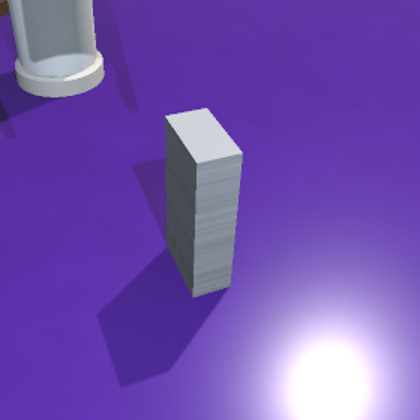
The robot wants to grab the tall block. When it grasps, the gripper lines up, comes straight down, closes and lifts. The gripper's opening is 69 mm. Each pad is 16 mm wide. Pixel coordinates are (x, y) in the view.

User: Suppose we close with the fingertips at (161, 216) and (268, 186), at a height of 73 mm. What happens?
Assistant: It's held firmly, and lifts cleanly.
